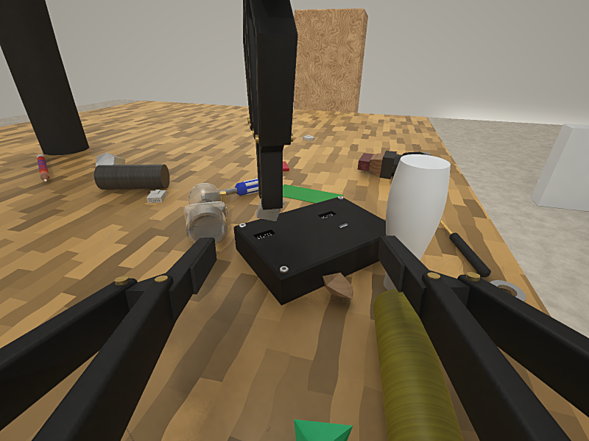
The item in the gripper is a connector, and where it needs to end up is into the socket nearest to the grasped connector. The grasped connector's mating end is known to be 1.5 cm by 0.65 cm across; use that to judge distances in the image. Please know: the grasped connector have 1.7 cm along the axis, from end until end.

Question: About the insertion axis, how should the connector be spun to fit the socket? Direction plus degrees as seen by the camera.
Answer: CCW 20°
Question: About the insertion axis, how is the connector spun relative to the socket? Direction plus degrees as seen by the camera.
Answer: CW 20°
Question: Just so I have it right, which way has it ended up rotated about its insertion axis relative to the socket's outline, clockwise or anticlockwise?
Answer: Clockwise
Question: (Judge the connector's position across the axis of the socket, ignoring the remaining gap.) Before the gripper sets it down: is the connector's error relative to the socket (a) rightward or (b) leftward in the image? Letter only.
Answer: a
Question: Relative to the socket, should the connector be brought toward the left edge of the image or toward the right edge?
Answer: It should be brought toward the left edge.
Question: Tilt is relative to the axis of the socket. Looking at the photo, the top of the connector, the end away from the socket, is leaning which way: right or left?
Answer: right
